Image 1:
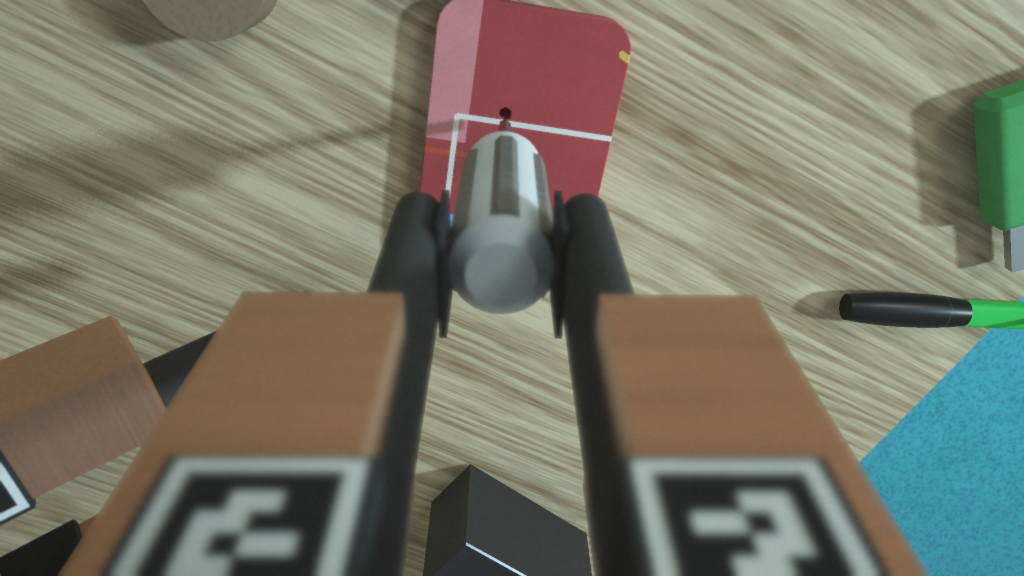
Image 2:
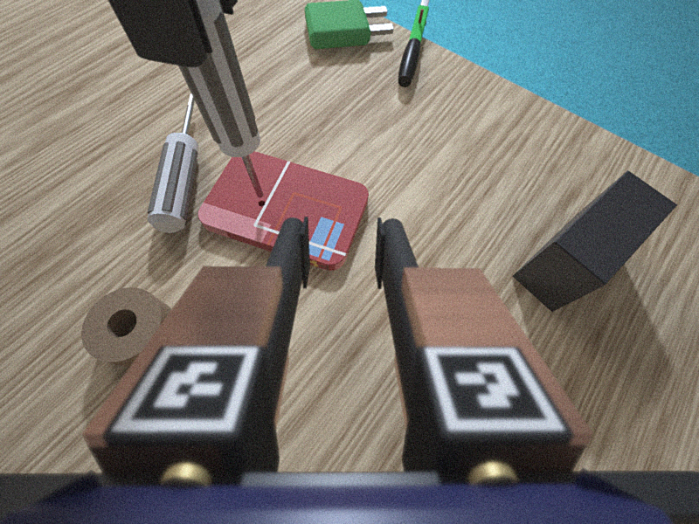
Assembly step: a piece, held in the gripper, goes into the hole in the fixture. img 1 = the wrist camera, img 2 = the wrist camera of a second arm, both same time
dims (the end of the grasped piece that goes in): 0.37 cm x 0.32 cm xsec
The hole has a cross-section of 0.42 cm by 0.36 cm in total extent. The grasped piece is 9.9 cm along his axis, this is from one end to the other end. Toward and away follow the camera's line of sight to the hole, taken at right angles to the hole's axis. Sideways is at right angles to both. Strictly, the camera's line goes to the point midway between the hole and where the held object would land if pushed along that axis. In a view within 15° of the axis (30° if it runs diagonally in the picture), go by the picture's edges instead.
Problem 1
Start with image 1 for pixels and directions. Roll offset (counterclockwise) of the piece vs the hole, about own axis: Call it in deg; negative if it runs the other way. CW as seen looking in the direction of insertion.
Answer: -3

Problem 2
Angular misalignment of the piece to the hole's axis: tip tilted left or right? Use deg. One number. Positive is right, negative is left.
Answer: 0

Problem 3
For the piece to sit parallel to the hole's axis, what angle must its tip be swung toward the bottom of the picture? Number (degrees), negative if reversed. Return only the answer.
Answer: -1

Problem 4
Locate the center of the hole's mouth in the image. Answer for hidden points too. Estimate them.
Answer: (505, 114)

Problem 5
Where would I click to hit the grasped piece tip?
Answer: (504, 125)

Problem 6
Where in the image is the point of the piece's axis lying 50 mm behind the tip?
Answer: (503, 180)

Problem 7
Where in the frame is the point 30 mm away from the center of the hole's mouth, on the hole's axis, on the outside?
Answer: (505, 144)

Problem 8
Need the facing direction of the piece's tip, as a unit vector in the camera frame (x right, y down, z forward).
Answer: [-0.01, -0.45, 0.89]

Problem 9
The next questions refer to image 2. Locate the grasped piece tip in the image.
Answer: (260, 195)

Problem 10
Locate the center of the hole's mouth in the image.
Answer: (261, 203)

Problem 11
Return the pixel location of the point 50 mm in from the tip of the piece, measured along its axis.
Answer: (233, 124)

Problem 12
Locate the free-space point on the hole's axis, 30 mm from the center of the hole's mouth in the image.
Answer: (249, 168)

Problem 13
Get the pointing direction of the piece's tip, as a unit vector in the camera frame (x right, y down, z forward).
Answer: [-0.01, 0.41, 0.91]

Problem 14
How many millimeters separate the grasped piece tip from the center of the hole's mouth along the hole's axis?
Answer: 8.2 mm

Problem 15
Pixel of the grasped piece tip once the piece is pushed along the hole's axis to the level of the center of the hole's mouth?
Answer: (263, 204)

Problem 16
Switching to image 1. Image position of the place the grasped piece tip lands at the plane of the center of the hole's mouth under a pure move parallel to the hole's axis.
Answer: (504, 117)

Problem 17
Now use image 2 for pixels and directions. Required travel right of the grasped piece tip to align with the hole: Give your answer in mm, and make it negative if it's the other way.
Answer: -0.8

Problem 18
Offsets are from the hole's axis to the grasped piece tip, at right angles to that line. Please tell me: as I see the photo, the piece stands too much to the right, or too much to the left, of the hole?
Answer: Too much to the right

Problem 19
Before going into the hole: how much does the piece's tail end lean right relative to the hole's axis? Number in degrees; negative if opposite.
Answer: -1
